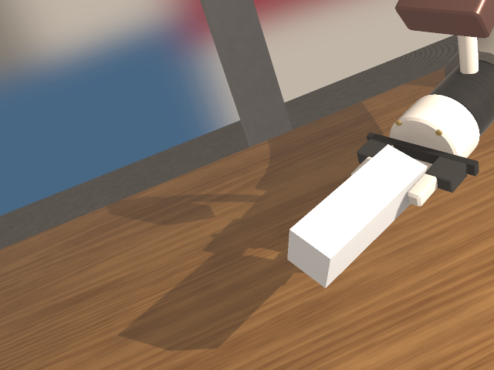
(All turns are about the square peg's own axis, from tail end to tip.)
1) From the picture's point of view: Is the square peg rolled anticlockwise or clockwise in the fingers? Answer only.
Clockwise
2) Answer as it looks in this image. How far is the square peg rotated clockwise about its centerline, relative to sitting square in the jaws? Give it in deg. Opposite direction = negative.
17
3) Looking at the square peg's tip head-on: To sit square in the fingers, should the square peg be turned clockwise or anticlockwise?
Anticlockwise
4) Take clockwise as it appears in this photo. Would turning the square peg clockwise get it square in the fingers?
No
